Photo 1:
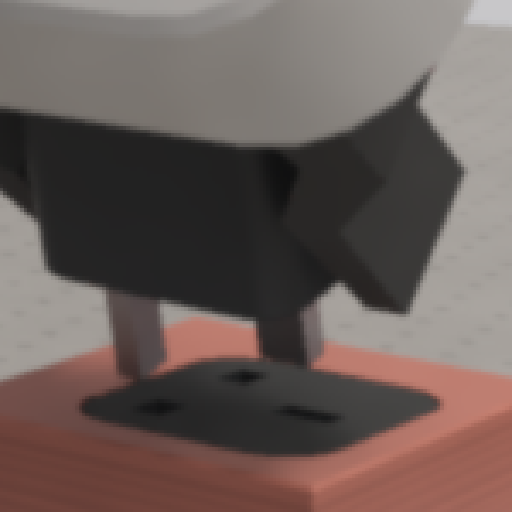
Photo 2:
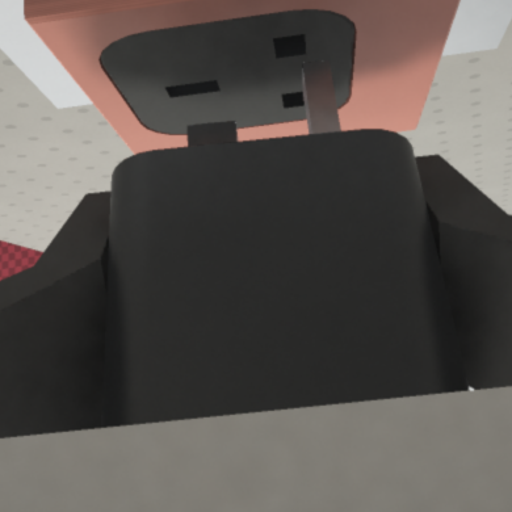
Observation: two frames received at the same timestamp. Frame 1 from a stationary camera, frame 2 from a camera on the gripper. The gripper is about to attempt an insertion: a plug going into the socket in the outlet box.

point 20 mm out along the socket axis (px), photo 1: [267, 263]
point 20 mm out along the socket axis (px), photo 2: [249, 197]
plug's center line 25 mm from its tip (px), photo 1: [223, 186]

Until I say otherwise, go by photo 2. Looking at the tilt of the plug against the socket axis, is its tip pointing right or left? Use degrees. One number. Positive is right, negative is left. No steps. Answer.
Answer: 1

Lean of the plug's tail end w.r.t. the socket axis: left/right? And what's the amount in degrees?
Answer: left, 1 degree

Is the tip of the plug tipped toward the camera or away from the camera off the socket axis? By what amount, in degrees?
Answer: away, 18 degrees
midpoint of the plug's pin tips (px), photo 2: [257, 123]
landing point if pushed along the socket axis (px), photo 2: [252, 81]
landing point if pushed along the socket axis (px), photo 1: [243, 400]
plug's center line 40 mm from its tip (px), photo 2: [279, 356]

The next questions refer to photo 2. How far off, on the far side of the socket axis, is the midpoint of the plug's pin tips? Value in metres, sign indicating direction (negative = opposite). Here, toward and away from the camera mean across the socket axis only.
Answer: -0.0001
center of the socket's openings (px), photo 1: [260, 404]
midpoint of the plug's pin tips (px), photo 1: [246, 347]

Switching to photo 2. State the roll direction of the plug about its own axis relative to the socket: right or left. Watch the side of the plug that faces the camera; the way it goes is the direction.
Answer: right
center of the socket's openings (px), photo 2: [236, 83]

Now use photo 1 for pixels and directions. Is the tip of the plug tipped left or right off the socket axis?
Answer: right

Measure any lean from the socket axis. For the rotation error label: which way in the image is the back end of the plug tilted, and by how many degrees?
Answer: Left, 9°

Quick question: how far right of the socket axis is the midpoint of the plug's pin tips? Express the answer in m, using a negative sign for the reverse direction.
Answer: -0.0023

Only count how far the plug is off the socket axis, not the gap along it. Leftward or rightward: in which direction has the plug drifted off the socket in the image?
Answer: Leftward

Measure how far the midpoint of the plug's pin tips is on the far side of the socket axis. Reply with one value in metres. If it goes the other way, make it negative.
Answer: 0.0014

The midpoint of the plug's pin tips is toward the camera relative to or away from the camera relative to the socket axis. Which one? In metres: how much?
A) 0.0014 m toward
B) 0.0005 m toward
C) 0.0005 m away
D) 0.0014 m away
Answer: D
